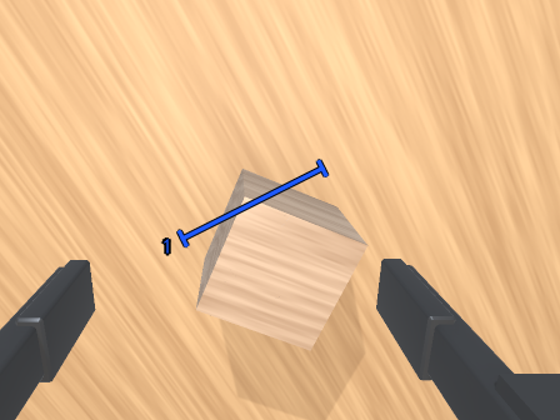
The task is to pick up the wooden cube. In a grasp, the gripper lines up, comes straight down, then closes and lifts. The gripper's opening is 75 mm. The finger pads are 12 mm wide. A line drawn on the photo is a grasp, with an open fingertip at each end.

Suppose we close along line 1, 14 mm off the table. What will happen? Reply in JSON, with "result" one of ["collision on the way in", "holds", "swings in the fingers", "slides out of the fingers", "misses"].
{"result": "slides out of the fingers"}
